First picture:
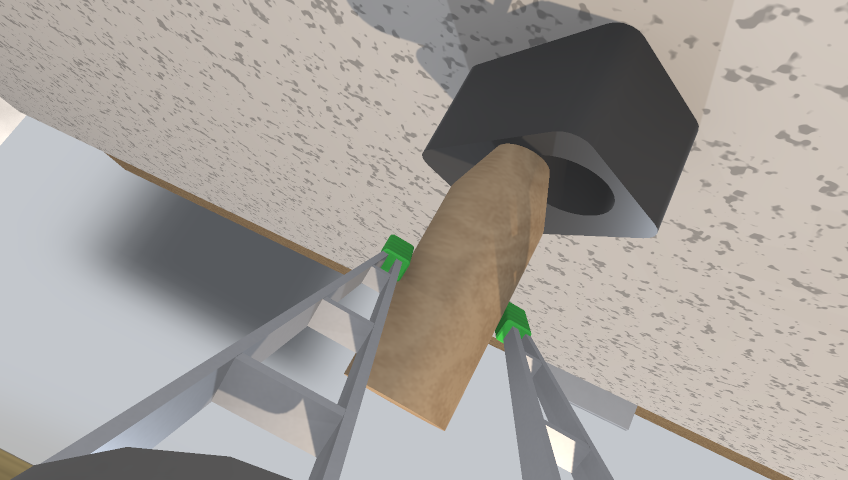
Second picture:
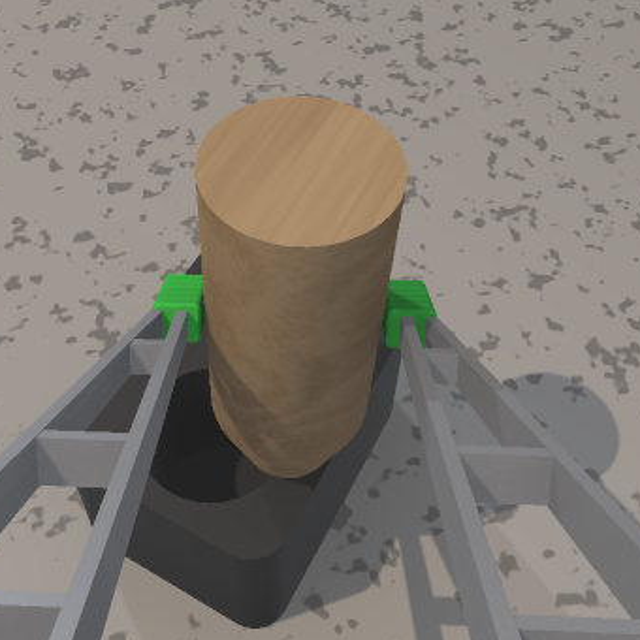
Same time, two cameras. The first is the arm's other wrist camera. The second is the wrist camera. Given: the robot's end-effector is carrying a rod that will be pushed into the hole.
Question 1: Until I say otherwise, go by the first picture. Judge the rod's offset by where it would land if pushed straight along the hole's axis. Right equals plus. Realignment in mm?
15.7 mm

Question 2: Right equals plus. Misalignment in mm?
-15.7 mm

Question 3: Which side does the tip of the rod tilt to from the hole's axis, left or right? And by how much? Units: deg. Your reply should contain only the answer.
1° right

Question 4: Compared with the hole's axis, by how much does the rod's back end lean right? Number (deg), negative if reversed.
-1

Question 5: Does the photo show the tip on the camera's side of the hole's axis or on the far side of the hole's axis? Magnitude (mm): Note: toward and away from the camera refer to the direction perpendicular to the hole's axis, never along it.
5.5 mm to the camera's side
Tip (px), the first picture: (521, 162)
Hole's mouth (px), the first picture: (564, 186)
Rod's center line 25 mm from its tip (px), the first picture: (487, 227)
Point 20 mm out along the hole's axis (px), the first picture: (540, 238)
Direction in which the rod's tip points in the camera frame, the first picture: [0.47, -0.83, 0.30]
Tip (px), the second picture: (287, 437)
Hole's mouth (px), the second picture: (212, 432)
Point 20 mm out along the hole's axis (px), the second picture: (207, 384)
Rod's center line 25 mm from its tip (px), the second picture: (290, 376)
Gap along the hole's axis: 1.5 mm
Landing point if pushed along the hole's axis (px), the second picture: (287, 440)
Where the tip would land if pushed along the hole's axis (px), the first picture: (523, 159)
